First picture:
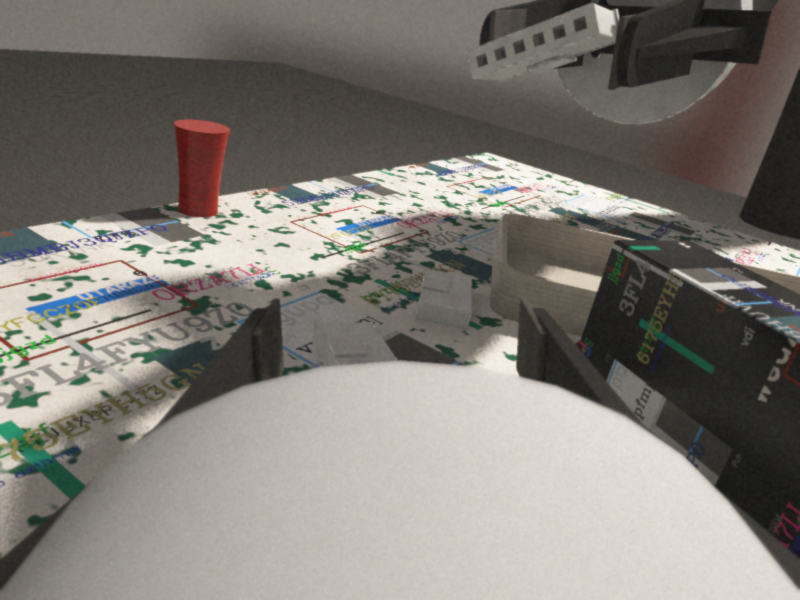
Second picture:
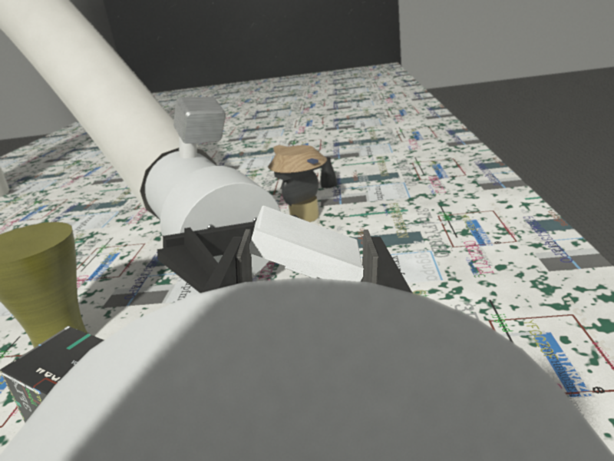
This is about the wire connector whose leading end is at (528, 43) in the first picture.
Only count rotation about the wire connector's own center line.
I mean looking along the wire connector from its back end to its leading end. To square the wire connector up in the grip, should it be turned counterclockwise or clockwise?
counterclockwise
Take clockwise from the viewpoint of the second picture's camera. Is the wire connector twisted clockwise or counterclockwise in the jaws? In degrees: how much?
clockwise, 22 deg
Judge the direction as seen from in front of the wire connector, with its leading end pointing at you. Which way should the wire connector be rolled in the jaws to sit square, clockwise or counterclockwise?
clockwise
